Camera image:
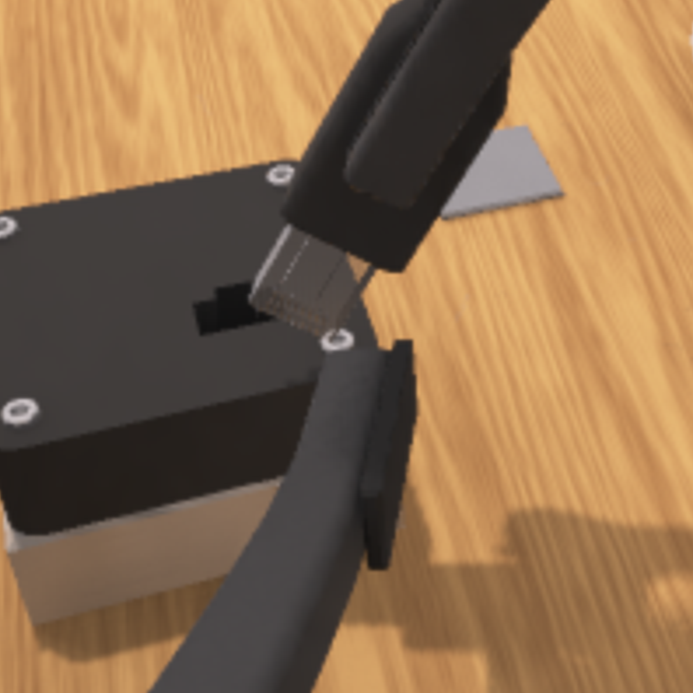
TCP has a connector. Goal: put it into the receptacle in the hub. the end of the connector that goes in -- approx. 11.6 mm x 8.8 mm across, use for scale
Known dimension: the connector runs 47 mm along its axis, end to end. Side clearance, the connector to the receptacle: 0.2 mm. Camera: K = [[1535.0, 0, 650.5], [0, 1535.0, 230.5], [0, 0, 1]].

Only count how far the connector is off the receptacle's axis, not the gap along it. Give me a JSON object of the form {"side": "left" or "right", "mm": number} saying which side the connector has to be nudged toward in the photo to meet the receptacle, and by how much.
{"side": "left", "mm": 7}
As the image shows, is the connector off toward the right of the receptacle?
Yes
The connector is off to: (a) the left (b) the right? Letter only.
b
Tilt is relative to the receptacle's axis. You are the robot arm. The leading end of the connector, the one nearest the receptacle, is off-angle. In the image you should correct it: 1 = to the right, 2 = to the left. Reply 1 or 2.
1
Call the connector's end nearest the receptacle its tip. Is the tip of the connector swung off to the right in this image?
No.
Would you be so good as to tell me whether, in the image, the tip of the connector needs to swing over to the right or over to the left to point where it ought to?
It needs to swing 31.4° over to the right.
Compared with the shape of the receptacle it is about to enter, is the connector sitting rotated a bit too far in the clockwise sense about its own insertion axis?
Yes
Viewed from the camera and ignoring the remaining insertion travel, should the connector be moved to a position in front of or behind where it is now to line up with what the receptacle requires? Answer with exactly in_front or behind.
behind
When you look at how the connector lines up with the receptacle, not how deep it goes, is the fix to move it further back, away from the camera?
Yes
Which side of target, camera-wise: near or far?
Near.
